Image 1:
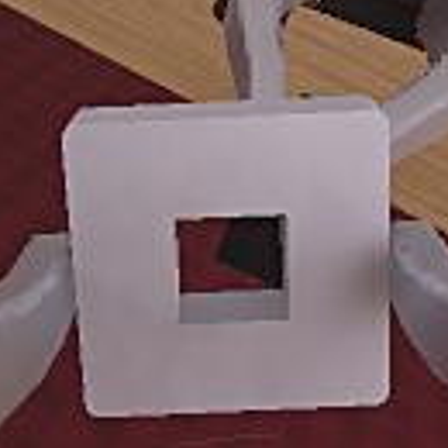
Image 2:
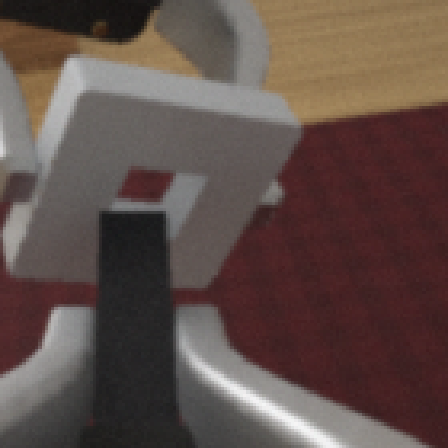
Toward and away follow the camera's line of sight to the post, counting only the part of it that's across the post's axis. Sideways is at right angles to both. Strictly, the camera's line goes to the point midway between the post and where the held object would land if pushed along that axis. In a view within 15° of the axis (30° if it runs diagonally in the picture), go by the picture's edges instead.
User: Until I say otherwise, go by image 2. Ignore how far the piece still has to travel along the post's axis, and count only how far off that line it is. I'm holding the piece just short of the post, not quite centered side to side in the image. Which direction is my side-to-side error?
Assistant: Rightward.
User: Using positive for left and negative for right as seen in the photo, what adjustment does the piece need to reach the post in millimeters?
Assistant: +4 mm
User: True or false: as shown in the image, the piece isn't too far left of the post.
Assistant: True
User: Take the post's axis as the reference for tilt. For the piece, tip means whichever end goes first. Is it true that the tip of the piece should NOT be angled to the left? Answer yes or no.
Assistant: no
